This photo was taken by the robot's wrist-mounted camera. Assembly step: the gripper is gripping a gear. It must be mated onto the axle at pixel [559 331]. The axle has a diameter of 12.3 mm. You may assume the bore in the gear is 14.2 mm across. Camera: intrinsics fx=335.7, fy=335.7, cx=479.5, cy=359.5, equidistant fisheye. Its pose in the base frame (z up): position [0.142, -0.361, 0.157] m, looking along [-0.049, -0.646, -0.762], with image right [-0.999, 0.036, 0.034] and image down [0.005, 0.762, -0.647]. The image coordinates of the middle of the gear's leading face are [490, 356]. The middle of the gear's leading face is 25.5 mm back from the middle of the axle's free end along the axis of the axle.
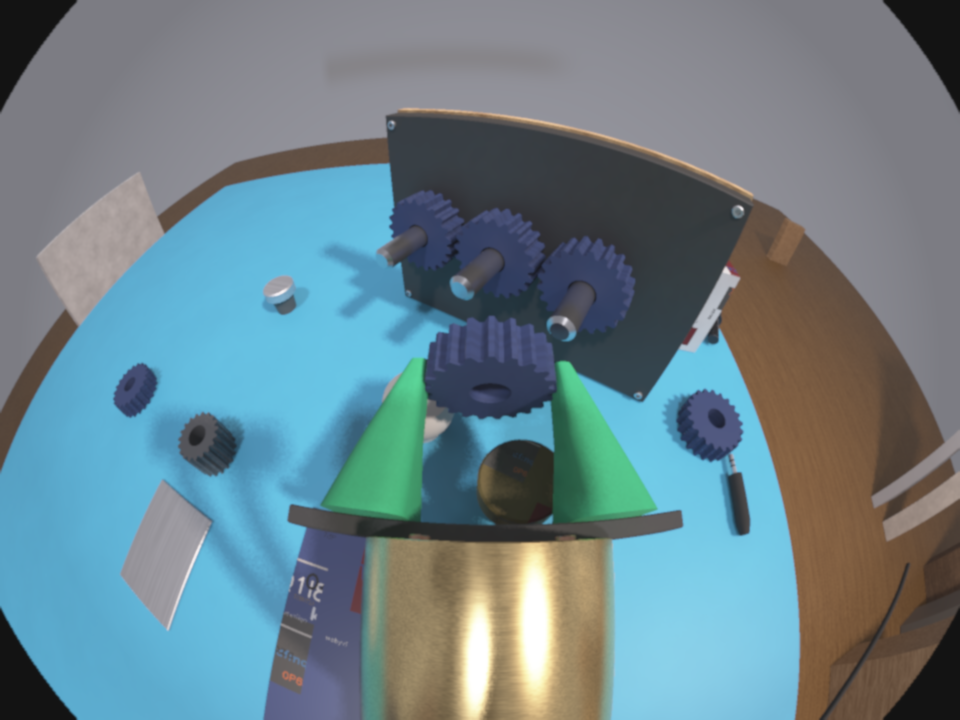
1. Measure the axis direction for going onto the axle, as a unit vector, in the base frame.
[-0.54, -0.84, 0.00]

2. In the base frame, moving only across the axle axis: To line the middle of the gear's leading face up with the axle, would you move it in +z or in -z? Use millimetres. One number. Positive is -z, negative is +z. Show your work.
Move right ≈ 15.7 mm, along [-0.81, 0.52, -0.28]
Move away from the camera ≈ -5.0 mm, along [0.23, -0.15, -0.96]
z: 15.7 × -0.28 + -5.0 × -0.96 = 0.4 mm
=> -0.4

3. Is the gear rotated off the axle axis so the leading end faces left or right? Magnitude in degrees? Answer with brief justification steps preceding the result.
Leading end at [490, 356]
10 mm back along its center line: [490, 381]
If it were straight, that would be at [475, 375]
The difference has a component of 15.1 px right
At about 2.95 px/mm, that's 15.1 / 2.95 = 5.1 mm
Its rear end leans asin(5.1 / 10) = 31° that way, so its leading end points left
=> left, 31°

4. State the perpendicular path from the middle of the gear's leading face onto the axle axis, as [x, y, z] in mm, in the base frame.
[-13.9, 9.0, 0.5]

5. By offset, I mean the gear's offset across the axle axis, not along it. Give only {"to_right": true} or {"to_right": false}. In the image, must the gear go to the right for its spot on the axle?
{"to_right": true}

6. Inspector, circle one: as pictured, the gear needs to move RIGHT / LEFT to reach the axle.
Right
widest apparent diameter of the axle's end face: 21 px
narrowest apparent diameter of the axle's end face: 15 px
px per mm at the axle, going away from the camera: 1.8
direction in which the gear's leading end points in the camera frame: [0.02, -0.84, 0.55]
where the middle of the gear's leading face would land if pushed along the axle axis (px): [521, 316]
